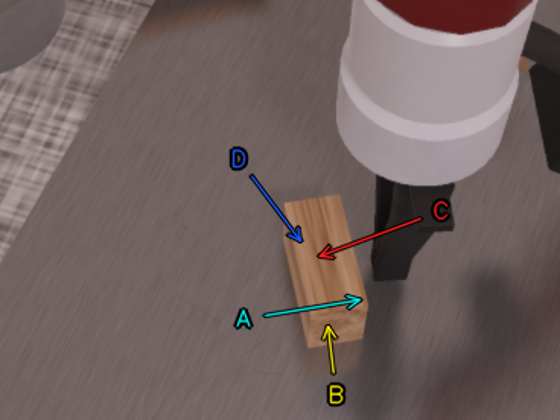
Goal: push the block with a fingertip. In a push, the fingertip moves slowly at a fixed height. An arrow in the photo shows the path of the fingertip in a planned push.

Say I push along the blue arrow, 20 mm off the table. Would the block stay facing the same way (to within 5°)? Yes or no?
Yes
